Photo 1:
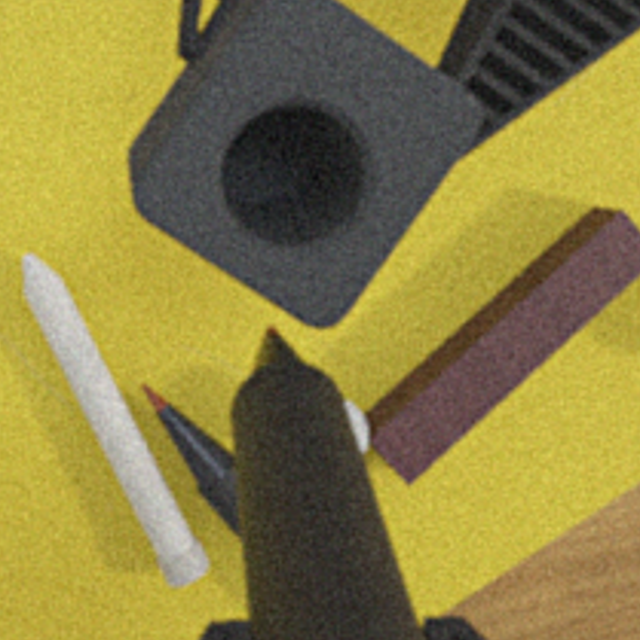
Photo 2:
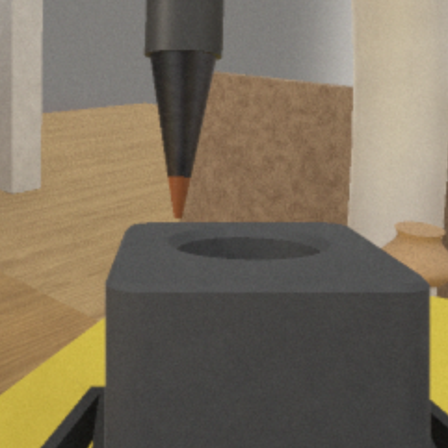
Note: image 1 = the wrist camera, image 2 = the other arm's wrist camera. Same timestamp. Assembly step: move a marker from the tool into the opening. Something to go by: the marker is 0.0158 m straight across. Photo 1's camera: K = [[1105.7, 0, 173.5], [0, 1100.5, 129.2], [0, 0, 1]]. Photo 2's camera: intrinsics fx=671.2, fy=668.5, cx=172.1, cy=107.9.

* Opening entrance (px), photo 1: [294, 178]
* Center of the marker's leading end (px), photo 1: [270, 328]
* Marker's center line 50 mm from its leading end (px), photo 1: [301, 478]
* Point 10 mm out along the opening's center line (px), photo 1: [305, 189]
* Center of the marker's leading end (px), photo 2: [178, 217]
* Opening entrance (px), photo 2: [247, 241]
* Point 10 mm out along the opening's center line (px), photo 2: [247, 180]
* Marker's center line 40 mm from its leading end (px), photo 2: [184, 19]
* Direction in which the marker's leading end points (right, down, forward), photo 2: [-0.03, 1.00, -0.08]
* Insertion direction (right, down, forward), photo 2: [0.00, 1.00, 0.00]
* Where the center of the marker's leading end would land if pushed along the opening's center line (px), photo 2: [178, 218]
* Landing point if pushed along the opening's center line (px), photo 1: [270, 328]
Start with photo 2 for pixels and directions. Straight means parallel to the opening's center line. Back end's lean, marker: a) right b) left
a
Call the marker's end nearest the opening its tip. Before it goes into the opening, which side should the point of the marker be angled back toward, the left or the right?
It should be angled back toward the right.
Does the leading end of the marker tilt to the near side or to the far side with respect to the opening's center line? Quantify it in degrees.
Near side, 5°
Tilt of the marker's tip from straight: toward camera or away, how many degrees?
Toward, 5°
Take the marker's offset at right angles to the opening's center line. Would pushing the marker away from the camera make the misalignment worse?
Yes
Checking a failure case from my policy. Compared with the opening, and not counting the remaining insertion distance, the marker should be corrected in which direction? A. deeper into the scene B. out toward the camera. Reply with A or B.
B
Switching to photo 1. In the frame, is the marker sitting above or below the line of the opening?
Below
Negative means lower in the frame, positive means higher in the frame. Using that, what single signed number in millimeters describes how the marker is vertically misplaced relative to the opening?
-25.1 mm
